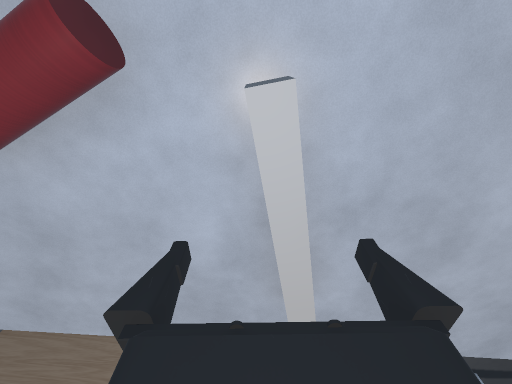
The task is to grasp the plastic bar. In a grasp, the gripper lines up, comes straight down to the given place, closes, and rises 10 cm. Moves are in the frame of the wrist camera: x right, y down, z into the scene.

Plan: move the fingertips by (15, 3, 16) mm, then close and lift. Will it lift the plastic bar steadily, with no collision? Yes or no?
No

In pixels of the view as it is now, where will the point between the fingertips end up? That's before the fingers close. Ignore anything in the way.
(293, 247)
